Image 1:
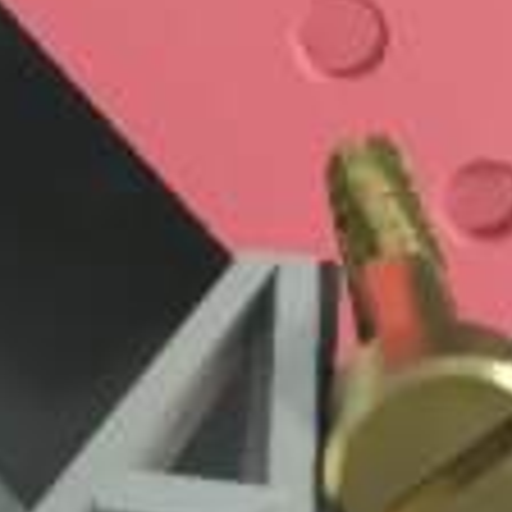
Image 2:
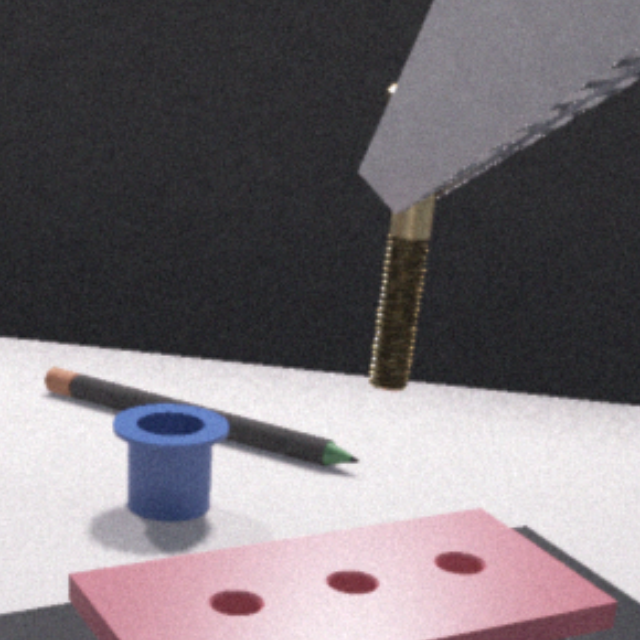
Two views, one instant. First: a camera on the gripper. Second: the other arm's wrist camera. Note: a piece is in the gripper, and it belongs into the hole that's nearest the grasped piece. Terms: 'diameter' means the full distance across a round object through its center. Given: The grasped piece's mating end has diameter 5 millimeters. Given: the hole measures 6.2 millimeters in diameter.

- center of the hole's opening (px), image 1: (339, 39)
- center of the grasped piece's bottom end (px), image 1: (366, 172)
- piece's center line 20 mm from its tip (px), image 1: (406, 312)
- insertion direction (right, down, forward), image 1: [0.07, -0.29, 0.95]
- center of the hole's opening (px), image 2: (352, 582)
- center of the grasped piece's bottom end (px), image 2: (388, 385)
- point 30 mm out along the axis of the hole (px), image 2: (370, 361)
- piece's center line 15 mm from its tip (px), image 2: (405, 265)
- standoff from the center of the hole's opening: 0.0270 m
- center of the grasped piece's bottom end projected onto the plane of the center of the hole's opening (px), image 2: (370, 582)
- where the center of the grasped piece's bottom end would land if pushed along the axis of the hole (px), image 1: (349, 69)
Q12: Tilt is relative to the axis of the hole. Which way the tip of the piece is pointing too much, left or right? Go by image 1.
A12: It points too much to the left.
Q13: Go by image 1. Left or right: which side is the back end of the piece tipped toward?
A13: Right
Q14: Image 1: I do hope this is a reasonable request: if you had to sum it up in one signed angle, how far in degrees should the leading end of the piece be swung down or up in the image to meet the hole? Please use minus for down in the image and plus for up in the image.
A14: -2.5°
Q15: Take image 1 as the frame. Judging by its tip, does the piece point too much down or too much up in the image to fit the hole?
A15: up
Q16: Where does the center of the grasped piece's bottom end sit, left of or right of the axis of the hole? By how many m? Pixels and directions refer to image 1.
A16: 0.0008 m right
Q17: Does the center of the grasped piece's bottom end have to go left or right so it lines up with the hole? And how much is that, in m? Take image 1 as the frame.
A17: 0.0008 m left
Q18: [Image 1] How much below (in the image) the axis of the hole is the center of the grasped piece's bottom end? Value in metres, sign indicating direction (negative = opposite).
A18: +0.0023
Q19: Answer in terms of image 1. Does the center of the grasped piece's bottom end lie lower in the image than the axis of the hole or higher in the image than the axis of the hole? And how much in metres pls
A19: 0.0023 m lower
